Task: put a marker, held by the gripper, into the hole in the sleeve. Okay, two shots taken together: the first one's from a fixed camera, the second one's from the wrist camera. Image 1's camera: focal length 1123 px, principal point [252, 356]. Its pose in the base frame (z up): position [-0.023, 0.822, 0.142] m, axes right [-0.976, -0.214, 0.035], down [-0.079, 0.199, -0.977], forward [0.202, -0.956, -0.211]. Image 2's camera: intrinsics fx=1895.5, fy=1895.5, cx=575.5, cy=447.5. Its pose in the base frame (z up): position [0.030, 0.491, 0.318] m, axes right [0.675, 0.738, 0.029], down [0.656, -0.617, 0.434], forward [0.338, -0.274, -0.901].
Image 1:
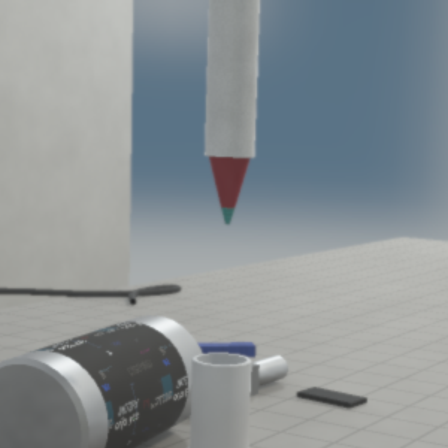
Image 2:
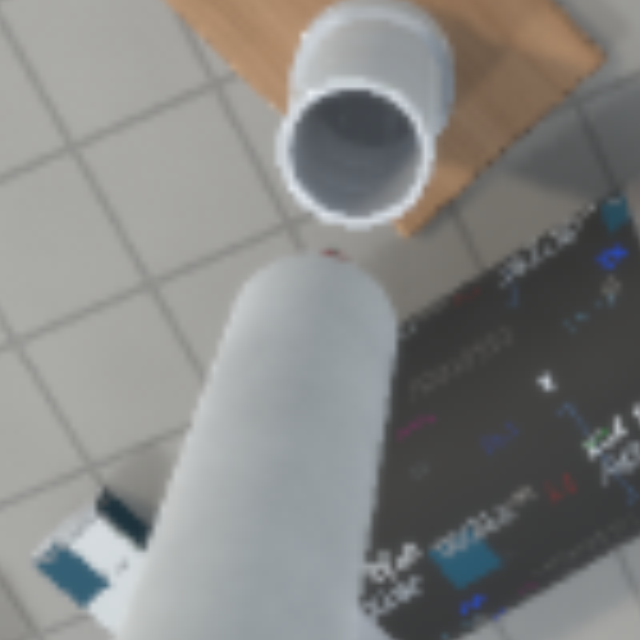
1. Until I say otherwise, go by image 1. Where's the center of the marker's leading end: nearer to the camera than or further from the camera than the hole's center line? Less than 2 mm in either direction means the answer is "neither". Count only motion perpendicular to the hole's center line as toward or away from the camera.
nearer

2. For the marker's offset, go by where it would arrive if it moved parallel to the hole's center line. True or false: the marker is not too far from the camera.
True

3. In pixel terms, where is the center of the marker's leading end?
[227, 224]

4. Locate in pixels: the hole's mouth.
[221, 359]

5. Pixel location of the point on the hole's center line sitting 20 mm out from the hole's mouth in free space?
[223, 307]

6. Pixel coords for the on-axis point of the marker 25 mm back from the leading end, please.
[229, 154]

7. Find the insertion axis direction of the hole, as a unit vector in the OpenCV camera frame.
[-0.04, 0.98, 0.21]

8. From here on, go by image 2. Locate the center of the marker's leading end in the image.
[334, 254]

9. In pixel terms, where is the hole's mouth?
[355, 153]

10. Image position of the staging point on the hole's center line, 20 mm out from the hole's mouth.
[344, 197]

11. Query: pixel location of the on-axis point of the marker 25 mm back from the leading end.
[314, 333]

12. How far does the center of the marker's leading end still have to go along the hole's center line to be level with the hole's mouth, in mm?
51.4 mm

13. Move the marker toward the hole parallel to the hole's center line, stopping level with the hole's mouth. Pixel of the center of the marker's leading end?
[364, 132]

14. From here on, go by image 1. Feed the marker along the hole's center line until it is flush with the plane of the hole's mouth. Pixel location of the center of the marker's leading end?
[223, 361]

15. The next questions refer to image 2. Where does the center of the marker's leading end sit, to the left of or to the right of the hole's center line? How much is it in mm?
right, 0.5 mm
